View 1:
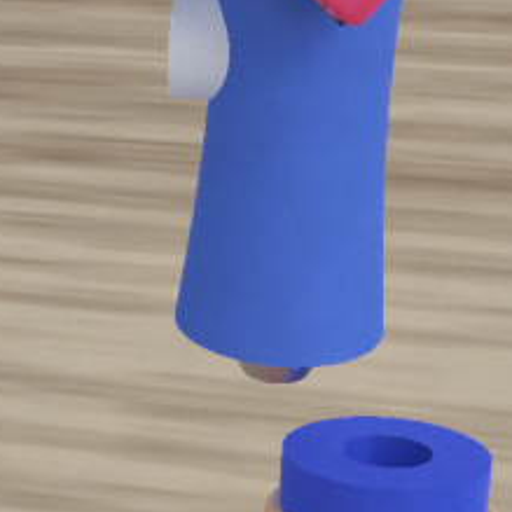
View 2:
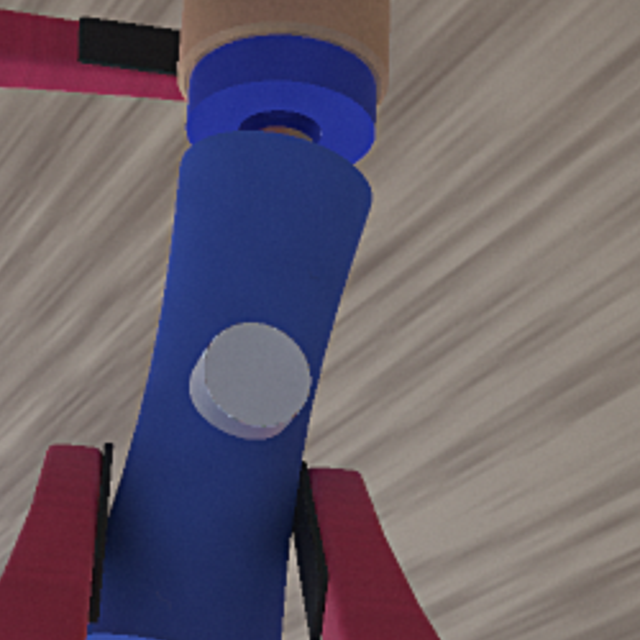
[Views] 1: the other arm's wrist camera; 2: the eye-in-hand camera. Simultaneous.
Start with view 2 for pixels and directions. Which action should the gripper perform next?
Swing the held fitting's back end 8° right, pivoting on its tip. Move the held fitting 0.6 mm left and 12.9 mm away from the camera. Then push it straight in.
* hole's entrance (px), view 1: [387, 451]
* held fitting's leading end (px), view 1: [275, 368]
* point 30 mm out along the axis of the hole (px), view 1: [409, 177]
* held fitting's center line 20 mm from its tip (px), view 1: [291, 188]
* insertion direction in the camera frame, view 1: [-0.06, 0.95, 0.32]
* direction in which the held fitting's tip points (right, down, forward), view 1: [-0.08, 0.89, 0.45]
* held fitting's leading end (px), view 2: [284, 144]
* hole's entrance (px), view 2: [280, 132]
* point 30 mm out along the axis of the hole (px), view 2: [269, 357]
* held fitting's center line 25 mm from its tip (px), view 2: [241, 340]
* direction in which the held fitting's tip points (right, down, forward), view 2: [0.23, -0.87, 0.44]
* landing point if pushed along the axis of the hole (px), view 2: [287, 73]
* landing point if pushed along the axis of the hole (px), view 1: [270, 453]
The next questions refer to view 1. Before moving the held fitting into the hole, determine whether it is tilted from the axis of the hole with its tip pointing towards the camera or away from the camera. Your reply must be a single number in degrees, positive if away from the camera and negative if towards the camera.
8
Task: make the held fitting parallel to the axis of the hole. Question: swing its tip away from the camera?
no
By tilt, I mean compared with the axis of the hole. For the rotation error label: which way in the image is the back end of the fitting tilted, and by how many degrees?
Right, 2°
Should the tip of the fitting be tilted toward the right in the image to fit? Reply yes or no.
yes
